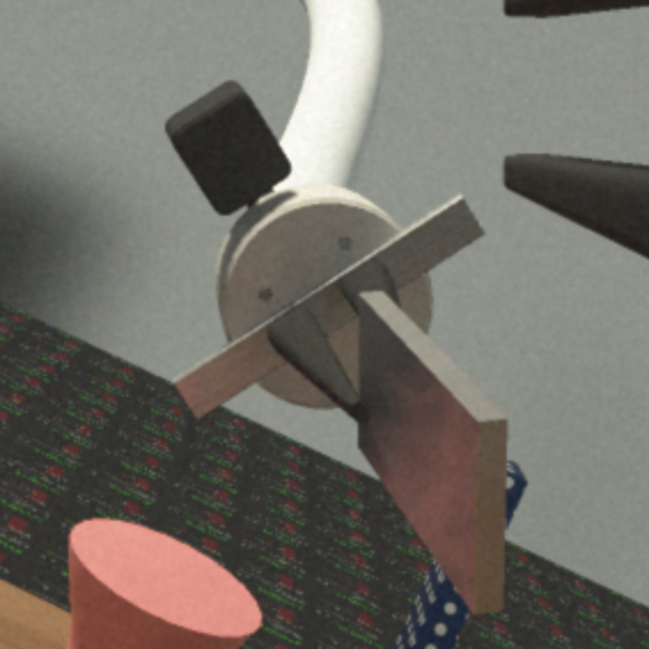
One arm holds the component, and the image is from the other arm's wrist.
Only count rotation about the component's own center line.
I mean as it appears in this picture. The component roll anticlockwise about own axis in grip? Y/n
No

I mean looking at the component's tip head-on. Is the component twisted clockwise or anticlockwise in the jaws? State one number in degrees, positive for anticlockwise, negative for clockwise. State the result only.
-31
